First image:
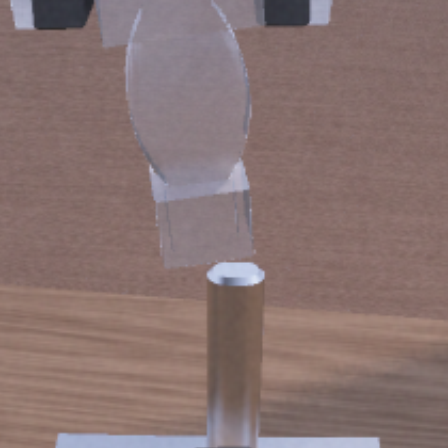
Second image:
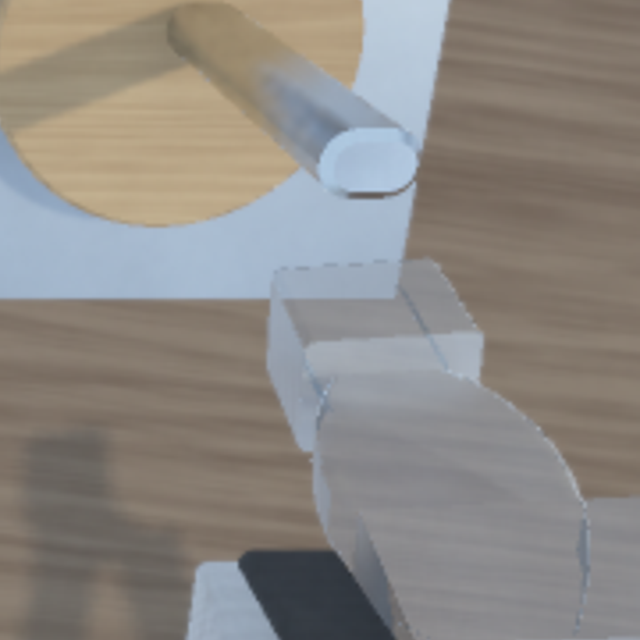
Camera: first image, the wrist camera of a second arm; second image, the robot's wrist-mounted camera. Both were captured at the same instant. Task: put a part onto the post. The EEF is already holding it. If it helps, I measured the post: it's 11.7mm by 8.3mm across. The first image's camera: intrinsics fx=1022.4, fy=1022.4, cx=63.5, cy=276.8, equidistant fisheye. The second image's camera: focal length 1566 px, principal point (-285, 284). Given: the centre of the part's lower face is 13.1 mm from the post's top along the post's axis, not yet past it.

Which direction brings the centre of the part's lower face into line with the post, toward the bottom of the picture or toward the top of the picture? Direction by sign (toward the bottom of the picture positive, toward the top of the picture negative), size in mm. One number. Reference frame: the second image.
-12.4
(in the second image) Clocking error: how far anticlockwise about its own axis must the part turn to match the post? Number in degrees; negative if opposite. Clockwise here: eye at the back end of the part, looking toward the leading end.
-7
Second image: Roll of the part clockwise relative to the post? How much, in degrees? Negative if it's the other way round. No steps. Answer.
-7
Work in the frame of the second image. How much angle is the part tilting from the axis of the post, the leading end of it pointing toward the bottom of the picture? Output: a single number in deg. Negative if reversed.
-8
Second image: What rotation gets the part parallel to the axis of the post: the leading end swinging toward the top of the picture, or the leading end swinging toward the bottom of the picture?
down
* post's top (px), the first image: (236, 269)
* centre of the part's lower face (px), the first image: (205, 242)
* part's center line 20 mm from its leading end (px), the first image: (194, 150)
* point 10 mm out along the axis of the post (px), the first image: (236, 225)
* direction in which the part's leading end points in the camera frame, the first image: [0.17, 0.78, 0.60]
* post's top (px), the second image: (375, 167)
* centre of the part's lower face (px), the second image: (348, 315)
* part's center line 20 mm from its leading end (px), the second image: (404, 424)
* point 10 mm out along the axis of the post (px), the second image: (412, 196)
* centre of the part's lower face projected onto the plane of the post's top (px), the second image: (306, 270)
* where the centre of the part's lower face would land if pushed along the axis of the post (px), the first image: (205, 302)
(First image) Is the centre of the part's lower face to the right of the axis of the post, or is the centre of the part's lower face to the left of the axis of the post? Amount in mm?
left, 5.9 mm
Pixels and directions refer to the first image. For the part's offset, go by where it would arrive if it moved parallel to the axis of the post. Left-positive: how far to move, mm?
-5.9 mm
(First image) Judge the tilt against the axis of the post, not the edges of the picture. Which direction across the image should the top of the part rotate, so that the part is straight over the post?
Right
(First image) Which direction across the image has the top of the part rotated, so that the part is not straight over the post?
Left
